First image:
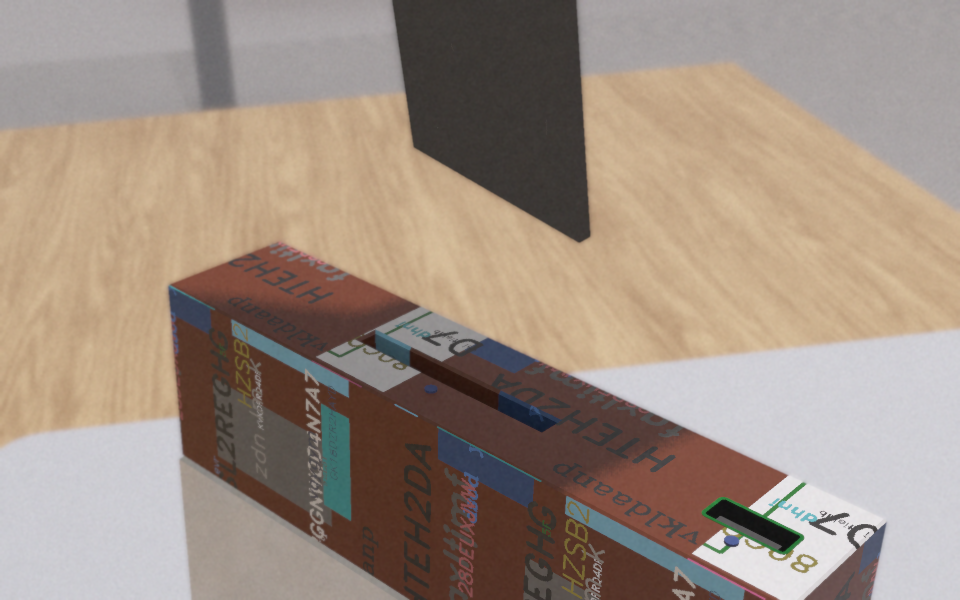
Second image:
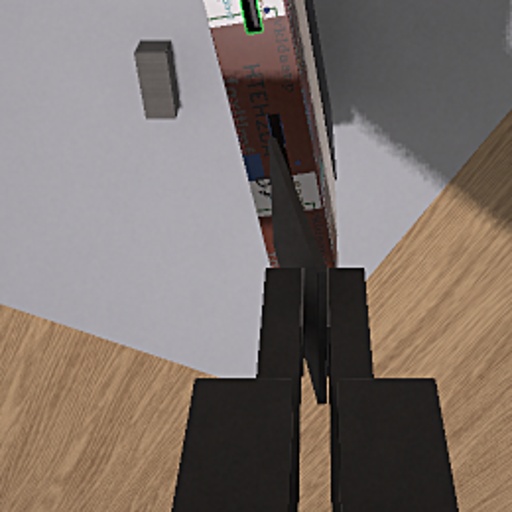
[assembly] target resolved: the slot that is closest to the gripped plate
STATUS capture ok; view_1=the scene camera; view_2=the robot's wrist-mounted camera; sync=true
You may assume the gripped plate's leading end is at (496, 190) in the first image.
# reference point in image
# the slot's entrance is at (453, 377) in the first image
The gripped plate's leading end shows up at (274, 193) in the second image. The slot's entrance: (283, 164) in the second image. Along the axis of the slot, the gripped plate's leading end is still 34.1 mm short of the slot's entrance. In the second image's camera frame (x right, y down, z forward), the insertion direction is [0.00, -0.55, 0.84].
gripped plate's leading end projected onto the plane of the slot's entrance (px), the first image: (489, 394)
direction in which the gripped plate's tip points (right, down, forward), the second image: [-0.20, -0.50, 0.84]
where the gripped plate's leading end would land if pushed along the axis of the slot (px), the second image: (279, 146)
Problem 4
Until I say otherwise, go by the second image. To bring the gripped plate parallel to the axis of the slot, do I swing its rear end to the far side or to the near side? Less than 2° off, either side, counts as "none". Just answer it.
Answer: far side
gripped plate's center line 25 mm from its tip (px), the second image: (287, 233)
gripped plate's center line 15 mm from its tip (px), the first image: (486, 97)
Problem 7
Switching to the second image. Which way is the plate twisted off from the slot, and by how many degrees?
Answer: Clockwise, 10°
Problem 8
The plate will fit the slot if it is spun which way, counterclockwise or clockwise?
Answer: counterclockwise
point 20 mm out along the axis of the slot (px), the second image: (281, 191)
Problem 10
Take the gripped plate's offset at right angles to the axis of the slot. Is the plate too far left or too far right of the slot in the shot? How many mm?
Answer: Left, 2 mm
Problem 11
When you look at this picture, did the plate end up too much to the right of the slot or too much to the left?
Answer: left
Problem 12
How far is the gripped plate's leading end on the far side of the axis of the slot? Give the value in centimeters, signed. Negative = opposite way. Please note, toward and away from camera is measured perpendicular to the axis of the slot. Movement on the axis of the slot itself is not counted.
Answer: -0.7
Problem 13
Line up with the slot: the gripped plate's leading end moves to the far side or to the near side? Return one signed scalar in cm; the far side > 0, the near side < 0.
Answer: 0.7
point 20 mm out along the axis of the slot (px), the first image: (456, 263)
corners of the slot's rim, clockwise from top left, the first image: (358, 339), (375, 331), (557, 420), (541, 430)
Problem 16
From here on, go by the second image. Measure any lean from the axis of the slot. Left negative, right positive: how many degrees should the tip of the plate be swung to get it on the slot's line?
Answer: 11°
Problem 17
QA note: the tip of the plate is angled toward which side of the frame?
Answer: Left
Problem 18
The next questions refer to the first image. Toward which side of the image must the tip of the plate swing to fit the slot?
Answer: Left
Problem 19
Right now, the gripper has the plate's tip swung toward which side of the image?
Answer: Right
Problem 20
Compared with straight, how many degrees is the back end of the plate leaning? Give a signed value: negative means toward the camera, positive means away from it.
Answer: -9°
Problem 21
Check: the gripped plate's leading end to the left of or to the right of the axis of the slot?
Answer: right
